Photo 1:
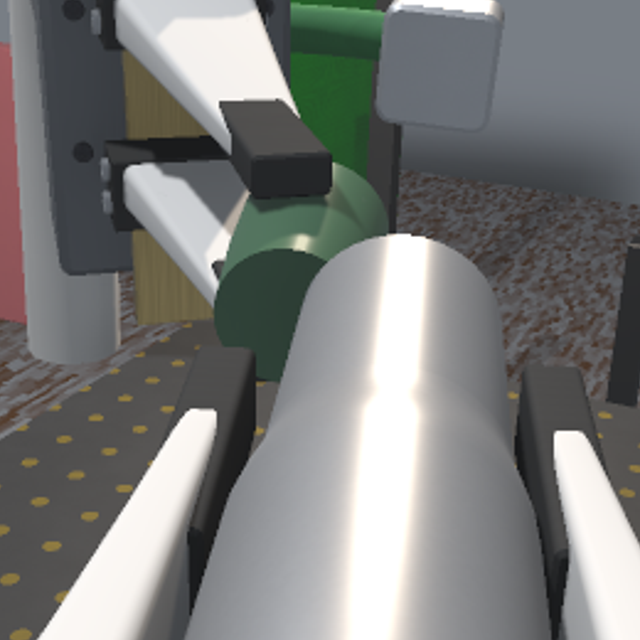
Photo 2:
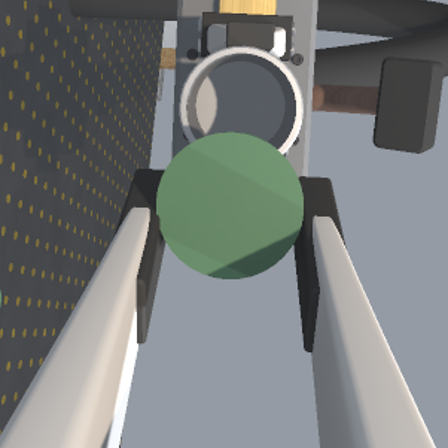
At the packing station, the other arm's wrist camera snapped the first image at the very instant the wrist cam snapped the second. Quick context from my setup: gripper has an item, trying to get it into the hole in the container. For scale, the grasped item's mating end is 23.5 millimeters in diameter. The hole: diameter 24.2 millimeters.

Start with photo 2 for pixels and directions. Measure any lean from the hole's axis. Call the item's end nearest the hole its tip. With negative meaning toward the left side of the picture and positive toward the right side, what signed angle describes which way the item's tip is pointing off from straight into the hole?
+2°
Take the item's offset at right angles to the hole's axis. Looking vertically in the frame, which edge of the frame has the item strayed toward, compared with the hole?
The bottom edge
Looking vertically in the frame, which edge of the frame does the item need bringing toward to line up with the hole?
The top edge
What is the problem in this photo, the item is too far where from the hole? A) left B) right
A
